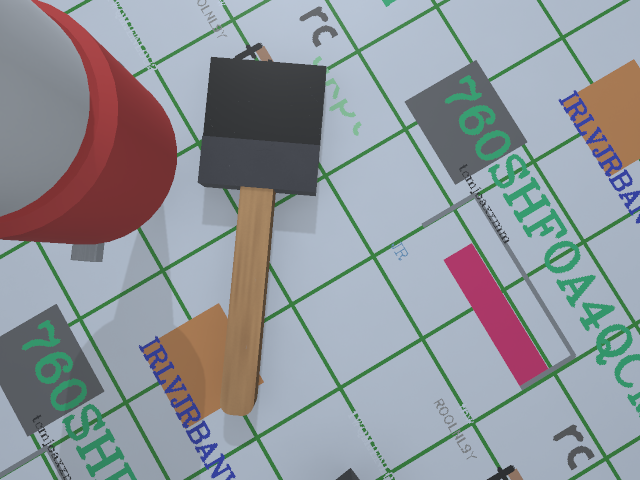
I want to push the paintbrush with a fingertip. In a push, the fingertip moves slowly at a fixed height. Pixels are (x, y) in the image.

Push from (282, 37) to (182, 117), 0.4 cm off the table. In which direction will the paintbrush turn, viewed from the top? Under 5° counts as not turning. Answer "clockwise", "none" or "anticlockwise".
anticlockwise
